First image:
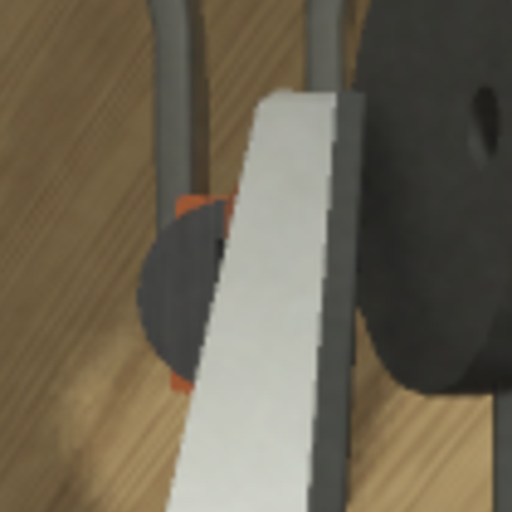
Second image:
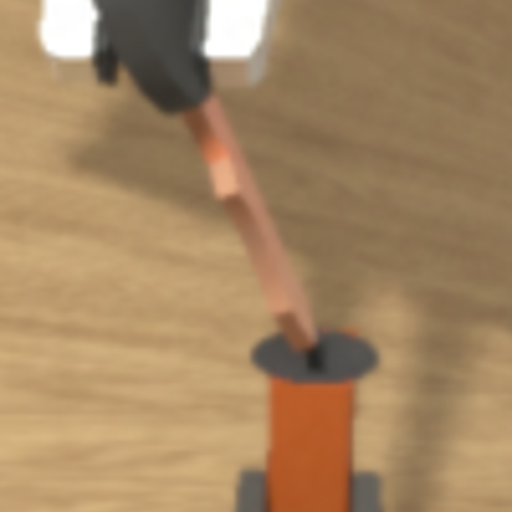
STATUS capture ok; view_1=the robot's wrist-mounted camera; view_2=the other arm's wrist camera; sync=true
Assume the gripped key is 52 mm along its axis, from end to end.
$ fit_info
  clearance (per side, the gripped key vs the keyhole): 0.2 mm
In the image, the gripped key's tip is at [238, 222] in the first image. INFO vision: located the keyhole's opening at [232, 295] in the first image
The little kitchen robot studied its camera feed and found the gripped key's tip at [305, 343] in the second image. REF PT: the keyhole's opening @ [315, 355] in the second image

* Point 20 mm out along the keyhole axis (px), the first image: [192, 289]
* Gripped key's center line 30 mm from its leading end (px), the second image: [181, 68]
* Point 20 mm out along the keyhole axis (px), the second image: [321, 169]
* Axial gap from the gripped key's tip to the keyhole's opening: 4 mm
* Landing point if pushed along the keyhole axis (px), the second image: [304, 376]
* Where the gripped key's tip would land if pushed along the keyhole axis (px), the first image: [244, 225]
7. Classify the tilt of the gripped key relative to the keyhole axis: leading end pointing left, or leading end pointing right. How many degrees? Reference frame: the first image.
Left, 23°
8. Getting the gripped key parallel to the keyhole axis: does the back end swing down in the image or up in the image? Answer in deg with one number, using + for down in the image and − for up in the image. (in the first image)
3
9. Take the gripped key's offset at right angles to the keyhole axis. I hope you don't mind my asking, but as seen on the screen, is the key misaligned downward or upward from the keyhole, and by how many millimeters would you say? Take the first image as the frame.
Upward, 5 mm
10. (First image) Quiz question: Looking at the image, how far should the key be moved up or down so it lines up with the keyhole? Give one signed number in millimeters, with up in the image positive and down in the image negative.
-5 mm
